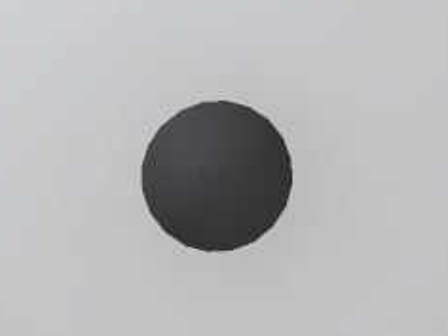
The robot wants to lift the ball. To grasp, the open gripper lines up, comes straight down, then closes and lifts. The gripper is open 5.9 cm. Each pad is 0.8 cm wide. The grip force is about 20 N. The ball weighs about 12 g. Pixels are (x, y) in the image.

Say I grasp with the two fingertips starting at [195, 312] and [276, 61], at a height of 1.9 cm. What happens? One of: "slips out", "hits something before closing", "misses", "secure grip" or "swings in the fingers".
secure grip
